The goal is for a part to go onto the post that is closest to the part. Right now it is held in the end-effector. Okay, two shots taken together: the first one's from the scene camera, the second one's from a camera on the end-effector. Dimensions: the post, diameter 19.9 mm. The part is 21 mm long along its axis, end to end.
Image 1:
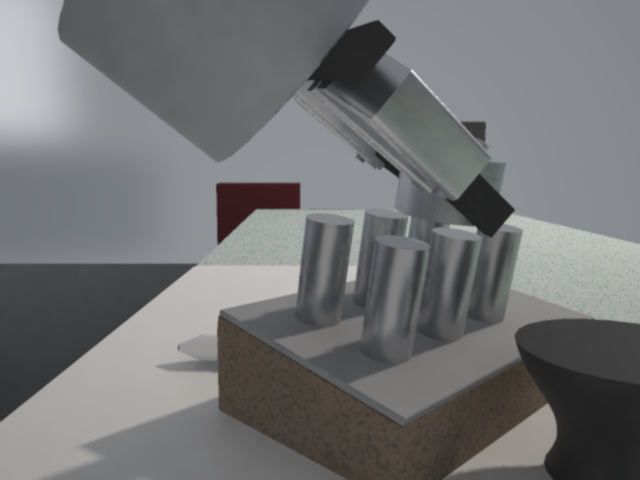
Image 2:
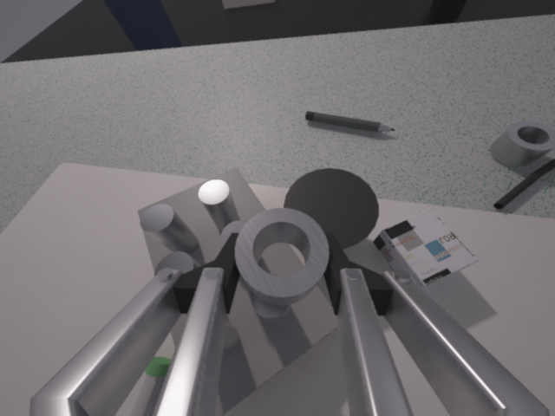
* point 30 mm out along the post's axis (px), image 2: [266, 280]
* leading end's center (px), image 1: [443, 214]
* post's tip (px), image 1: [402, 242]
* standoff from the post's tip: 12.5 mm
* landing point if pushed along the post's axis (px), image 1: [437, 248]
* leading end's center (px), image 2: [281, 264]
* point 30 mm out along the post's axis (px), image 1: [416, 159]
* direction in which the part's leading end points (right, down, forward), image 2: [0.02, 0.52, 0.85]
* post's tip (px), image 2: [270, 294]
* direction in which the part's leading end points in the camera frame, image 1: [-0.12, 0.96, 0.24]
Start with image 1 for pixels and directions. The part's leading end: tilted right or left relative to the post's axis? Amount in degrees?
0 degrees
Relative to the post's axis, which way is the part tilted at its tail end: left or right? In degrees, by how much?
0 degrees
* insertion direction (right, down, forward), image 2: [0.02, 0.52, 0.85]
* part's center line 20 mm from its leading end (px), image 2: [281, 248]
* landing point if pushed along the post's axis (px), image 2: [281, 271]
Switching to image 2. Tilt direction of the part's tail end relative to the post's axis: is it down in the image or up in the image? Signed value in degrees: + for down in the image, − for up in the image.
0
